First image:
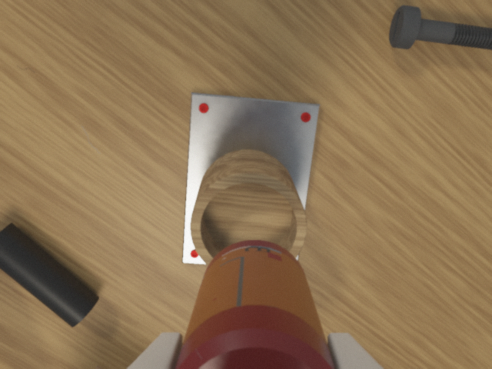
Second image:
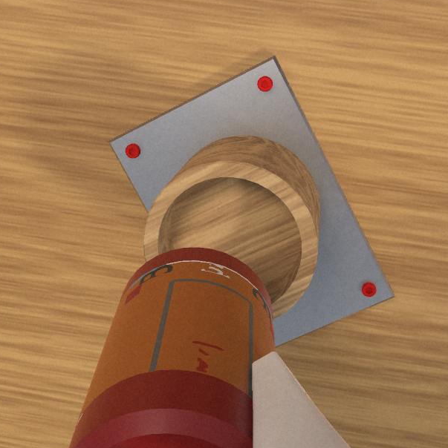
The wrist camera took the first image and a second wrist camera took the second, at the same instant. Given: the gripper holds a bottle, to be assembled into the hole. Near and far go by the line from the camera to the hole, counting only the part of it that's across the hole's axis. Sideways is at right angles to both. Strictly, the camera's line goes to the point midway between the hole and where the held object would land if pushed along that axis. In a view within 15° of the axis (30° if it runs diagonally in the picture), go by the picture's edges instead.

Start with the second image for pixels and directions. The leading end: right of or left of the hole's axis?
left
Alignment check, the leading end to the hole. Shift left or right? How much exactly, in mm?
1 mm right
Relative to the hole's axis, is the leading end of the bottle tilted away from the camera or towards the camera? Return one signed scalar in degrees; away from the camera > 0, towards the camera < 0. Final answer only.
-3.0
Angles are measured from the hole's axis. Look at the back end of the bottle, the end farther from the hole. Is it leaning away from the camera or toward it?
Away
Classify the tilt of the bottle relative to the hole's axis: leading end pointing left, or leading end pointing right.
left
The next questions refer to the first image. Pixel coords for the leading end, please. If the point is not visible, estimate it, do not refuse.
[254, 287]
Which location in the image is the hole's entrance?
[248, 229]
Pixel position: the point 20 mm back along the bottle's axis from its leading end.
[254, 323]
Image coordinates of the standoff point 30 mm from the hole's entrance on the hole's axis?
[250, 270]
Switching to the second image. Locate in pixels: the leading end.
[196, 312]
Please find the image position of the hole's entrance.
[229, 247]
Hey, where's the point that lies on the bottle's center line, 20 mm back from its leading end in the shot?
[188, 372]
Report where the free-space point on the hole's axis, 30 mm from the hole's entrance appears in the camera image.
[209, 295]
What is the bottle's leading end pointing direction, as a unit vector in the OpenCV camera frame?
[0.00, -0.34, 0.94]
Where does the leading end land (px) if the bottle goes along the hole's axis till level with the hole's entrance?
[225, 247]
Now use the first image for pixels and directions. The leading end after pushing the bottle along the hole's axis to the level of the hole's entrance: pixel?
[250, 230]
